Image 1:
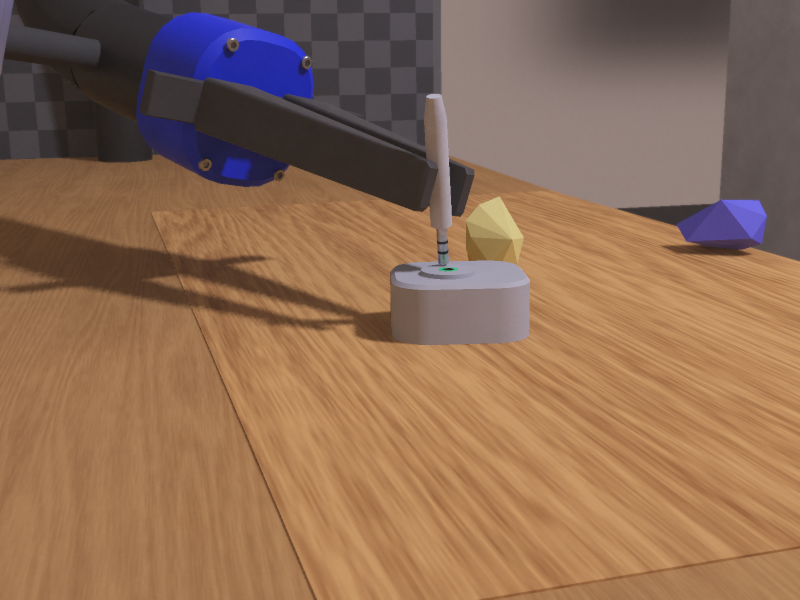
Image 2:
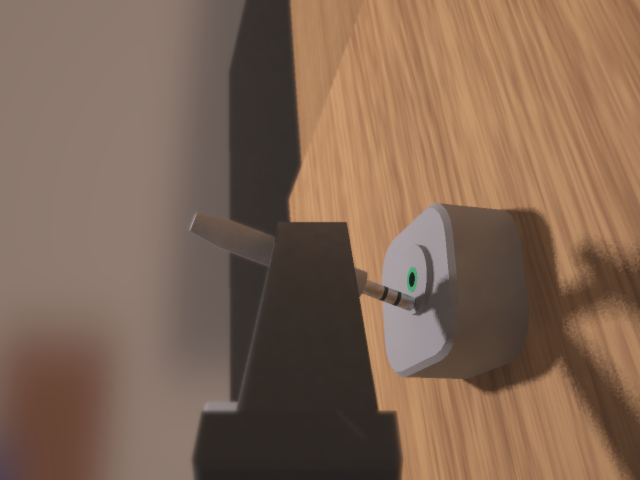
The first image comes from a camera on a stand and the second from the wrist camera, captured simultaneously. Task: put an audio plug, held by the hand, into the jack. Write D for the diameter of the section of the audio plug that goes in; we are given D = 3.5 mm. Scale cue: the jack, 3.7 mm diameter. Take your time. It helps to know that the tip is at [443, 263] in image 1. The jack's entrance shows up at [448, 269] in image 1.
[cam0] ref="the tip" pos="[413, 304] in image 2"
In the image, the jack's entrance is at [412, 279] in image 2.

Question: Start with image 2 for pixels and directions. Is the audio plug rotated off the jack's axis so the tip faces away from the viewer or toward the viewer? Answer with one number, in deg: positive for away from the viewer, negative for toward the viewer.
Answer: -1
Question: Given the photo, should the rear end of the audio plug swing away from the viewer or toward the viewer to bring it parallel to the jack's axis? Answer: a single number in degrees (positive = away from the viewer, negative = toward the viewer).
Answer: -1
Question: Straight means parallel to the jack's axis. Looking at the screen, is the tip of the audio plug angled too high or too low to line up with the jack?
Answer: Too low
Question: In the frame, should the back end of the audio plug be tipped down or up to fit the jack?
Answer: down
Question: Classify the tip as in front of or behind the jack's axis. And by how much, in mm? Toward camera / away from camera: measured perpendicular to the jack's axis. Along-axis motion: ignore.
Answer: 2.9 mm in front
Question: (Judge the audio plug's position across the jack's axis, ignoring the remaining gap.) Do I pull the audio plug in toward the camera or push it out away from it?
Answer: Push it out away from the camera, 2.9 mm.
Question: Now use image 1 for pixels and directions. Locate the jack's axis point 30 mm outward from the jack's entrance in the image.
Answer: [448, 174]
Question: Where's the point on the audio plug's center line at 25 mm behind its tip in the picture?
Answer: [439, 192]
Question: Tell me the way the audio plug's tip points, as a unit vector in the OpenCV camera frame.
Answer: [0.07, 0.87, 0.48]
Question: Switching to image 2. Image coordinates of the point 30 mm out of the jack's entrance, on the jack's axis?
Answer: [292, 270]
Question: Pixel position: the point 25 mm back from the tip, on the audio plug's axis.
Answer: [318, 269]
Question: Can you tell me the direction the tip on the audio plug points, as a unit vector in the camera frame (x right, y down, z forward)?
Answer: [0.91, 0.35, 0.22]
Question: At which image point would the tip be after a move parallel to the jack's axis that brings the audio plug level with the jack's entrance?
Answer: [415, 304]
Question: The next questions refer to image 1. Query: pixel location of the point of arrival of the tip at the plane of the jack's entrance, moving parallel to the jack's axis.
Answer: [443, 265]
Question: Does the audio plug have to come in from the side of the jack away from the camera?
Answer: Yes
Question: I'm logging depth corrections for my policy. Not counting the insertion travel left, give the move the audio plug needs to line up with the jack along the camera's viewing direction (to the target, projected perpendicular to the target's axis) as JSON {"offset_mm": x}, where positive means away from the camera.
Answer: {"offset_mm": -6.6}
